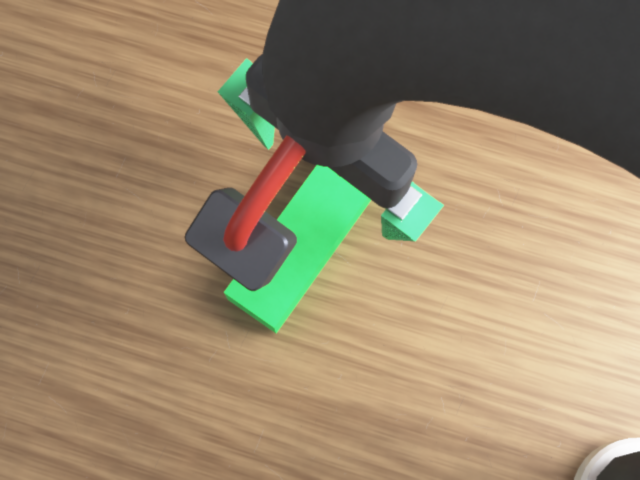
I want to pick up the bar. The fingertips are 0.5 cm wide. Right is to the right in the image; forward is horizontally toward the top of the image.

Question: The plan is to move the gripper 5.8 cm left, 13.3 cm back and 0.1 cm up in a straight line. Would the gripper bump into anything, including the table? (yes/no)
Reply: no
